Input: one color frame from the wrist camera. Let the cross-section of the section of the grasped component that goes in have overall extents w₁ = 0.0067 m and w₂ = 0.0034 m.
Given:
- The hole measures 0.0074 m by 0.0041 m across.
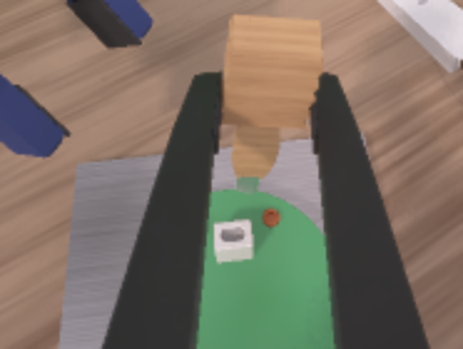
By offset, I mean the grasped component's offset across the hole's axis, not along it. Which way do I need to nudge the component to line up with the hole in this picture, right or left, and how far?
Left, 5.0 mm

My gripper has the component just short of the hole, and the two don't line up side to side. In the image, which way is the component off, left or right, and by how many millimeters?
Right, 5.0 mm

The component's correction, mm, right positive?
-5.0 mm

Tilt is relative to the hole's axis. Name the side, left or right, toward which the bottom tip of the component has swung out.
left

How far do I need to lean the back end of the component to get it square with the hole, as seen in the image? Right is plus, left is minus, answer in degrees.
-6.6°

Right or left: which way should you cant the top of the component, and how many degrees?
Left, 6.6 degrees

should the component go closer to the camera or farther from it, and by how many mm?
closer to the camera, 4.1 mm
